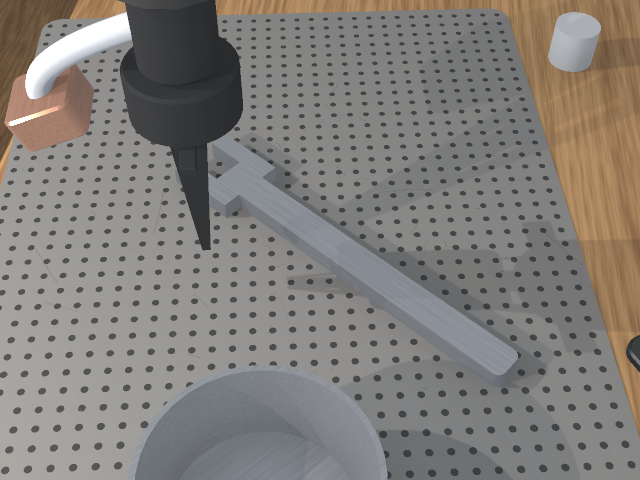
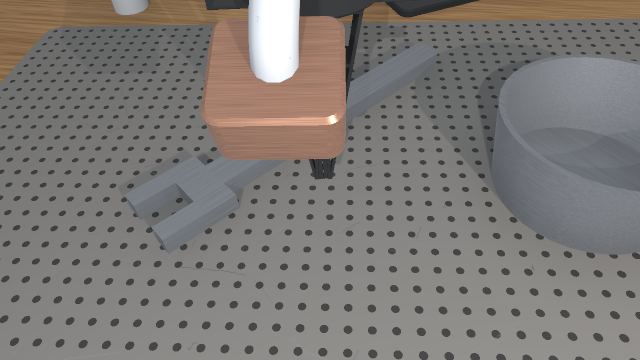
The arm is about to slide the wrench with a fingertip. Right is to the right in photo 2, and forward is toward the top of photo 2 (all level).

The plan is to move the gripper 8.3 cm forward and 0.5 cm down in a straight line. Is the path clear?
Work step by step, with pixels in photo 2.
Path of the gripper's tip: (323, 176) to (323, 97)
Height above the table: 4.0 cm to 3.4 cm
Nothing is in the way.
Answer: Yes.
